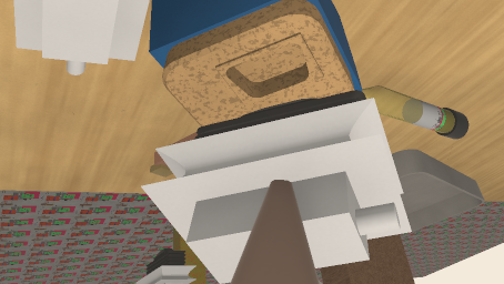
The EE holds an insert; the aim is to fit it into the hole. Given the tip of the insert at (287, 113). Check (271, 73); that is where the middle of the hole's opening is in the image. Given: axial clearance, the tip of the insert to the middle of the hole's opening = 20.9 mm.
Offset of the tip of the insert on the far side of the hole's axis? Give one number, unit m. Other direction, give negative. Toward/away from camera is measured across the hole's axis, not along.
-0.002
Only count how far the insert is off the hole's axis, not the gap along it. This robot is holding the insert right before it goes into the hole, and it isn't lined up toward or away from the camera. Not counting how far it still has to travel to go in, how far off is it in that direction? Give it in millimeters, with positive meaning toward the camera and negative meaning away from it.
+2 mm
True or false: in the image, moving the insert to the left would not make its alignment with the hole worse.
True
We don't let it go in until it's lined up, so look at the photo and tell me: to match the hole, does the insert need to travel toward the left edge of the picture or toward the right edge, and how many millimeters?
Toward the left edge, 4 mm
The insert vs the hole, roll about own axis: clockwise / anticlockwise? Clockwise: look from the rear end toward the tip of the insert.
clockwise
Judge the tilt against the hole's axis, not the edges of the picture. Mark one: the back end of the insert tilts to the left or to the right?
left
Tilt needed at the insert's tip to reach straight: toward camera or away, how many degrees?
Toward, 5.1°
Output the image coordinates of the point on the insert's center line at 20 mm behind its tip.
(284, 162)
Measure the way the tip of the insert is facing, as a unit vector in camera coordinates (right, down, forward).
[0.02, -0.55, 0.83]
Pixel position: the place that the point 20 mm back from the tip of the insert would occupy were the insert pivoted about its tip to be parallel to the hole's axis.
(291, 166)
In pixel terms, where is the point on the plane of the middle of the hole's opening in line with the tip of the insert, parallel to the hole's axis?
(283, 68)
